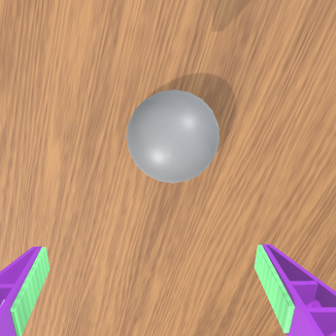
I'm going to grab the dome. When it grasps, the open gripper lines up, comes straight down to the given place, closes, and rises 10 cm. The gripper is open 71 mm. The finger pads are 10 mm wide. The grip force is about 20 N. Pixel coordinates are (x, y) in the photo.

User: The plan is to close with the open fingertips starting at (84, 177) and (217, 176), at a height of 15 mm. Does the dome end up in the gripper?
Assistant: No.
